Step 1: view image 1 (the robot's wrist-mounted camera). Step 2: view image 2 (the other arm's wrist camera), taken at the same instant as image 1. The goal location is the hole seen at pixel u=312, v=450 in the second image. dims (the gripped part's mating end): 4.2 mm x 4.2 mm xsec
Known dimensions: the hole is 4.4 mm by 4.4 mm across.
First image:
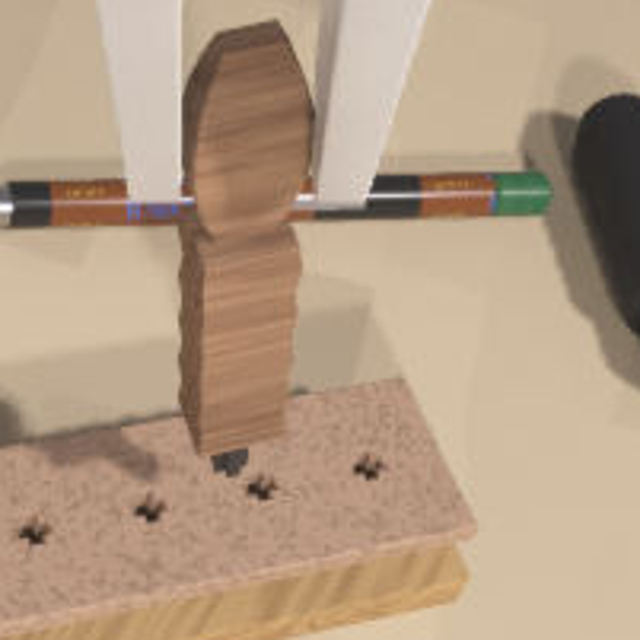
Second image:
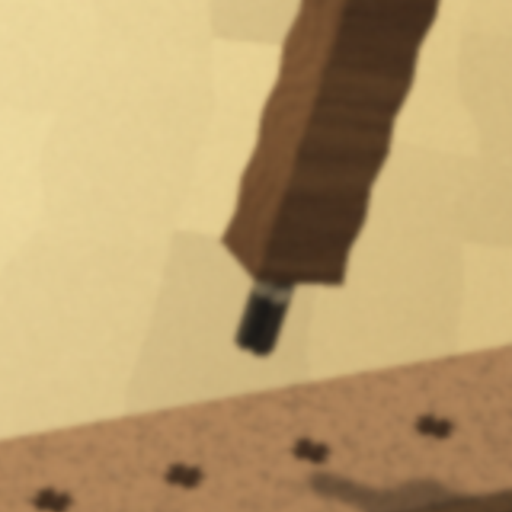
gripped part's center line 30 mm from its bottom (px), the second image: [334, 103]
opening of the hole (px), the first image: [148, 506]
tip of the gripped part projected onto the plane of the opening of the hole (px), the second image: [241, 442]
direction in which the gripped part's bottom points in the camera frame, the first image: [0.02, 0.50, 0.86]
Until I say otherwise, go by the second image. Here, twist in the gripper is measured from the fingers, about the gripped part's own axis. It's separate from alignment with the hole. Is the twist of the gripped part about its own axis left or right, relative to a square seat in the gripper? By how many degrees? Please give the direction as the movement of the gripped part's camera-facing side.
Unclear from this view: probably between 4° right and 33° right. A closer look or another angle would help.
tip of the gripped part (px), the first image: [229, 463]
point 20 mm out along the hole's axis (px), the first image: [178, 415]
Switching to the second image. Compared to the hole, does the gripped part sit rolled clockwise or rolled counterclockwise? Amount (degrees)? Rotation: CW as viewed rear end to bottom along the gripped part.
Hard to tell from this view: somewhere between 23° clockwise and 5° counterclockwise. I'd look again from closer, or from another side.
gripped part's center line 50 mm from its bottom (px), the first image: [242, 204]
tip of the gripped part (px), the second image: [253, 346]
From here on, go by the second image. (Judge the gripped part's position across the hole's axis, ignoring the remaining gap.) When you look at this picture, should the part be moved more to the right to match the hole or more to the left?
right
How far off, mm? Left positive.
7.8 mm
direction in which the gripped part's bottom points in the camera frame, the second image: [-0.19, 0.89, 0.42]
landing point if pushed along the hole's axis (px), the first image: [207, 520]
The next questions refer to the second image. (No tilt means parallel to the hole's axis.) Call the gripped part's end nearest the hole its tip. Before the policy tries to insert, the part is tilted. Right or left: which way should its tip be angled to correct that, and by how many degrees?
Right, 10 degrees
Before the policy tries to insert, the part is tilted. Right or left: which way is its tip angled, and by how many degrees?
Left, 10 degrees
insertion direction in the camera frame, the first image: [-0.17, 0.55, 0.82]
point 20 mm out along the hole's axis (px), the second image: [333, 300]
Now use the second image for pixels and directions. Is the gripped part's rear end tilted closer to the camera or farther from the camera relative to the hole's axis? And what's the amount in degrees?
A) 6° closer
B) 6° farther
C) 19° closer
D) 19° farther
B
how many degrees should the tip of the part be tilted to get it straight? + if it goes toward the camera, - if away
-6°
